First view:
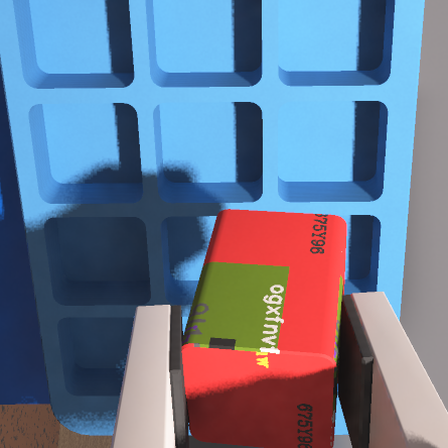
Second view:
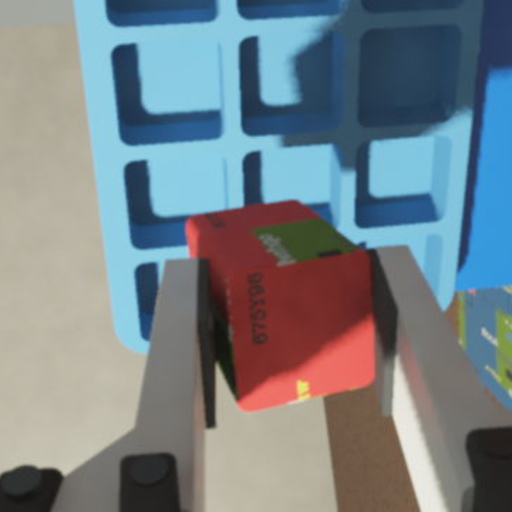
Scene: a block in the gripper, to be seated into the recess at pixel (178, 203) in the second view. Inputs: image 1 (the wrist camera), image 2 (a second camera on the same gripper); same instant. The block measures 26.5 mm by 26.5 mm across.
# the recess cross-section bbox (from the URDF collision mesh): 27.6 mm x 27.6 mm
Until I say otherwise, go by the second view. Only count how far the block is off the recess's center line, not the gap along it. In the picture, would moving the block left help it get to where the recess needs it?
Yes
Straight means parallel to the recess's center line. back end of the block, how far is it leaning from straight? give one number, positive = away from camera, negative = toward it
-12°
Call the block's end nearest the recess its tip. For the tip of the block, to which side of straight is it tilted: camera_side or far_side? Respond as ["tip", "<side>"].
["tip", "far_side"]
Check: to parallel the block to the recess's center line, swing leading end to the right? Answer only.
Yes
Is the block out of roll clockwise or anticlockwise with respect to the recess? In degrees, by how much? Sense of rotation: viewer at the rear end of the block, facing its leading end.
Anticlockwise, 1°
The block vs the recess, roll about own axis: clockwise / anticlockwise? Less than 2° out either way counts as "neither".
neither
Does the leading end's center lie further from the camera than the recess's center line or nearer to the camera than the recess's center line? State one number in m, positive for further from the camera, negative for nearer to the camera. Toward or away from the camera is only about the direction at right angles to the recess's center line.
-0.006
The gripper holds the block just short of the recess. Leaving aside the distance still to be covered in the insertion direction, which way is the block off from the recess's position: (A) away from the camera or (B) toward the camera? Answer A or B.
B
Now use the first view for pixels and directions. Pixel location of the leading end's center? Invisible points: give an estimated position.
(282, 260)
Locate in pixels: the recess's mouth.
(331, 152)
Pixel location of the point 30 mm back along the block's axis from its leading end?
(263, 369)
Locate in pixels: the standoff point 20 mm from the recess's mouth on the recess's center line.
(338, 183)
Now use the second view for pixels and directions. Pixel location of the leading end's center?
(249, 263)
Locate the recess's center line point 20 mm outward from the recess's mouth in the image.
(182, 240)
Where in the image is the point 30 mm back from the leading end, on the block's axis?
(291, 315)
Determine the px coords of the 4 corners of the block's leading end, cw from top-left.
(184, 214), (303, 196), (310, 308), (196, 330)
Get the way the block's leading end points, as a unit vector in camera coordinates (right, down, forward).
[-0.29, -0.20, 0.94]
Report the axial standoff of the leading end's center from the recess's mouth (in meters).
0.044 m
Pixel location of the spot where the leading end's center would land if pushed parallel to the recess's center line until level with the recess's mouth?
(228, 175)
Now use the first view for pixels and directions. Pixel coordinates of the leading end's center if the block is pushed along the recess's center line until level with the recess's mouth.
(277, 178)
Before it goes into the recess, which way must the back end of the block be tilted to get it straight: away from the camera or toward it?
The back end must be tilted 12° toward the camera.
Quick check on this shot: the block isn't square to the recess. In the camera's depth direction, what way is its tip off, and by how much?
Toward the camera, 12°
